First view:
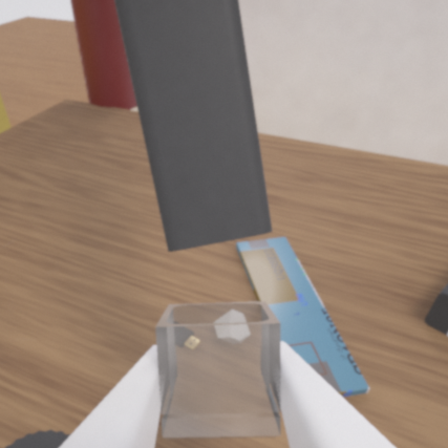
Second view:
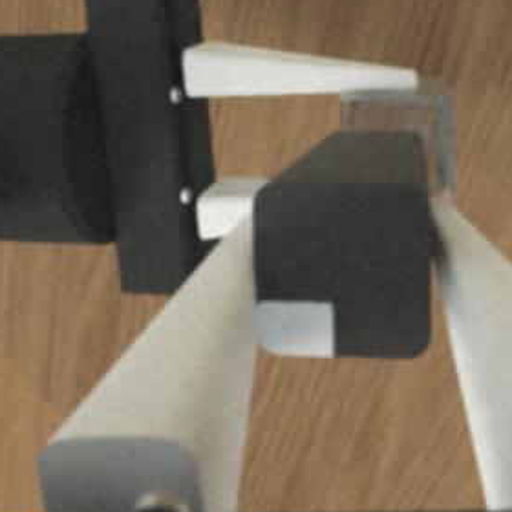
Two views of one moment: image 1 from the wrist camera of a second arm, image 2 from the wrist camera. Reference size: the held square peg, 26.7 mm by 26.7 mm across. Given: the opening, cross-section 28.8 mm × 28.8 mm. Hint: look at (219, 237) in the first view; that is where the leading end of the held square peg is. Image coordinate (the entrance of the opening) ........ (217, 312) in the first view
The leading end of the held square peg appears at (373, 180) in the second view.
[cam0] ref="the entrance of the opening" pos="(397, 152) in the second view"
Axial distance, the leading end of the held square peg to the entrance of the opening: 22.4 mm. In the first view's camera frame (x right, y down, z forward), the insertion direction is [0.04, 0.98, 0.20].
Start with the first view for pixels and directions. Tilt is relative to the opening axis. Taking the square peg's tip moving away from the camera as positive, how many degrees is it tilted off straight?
3.8°
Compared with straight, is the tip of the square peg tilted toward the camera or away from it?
The tip is tilted 3.8° away from the camera.
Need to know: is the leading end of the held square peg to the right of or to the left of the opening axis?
Right
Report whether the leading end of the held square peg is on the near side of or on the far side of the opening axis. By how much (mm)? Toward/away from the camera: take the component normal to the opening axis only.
7.5 mm to the near side
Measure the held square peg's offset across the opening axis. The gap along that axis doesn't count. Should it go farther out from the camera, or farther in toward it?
Farther out from the camera, 7.5 mm.
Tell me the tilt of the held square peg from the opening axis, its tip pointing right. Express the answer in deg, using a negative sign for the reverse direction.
8.6
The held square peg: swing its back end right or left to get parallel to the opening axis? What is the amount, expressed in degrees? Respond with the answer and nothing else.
8.6° right
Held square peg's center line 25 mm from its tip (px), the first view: (202, 141)
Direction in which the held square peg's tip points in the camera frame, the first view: [0.19, 0.95, 0.26]
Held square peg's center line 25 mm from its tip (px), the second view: (367, 197)
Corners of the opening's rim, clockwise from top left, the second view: (347, 107), (446, 103), (447, 197), (350, 200)
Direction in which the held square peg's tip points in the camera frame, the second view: [0.14, -0.11, 0.98]
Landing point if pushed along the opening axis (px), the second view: (372, 157)
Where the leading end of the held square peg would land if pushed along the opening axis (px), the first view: (221, 317)
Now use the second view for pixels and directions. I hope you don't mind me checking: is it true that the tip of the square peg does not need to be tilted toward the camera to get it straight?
No
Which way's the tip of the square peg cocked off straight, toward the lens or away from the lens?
Away
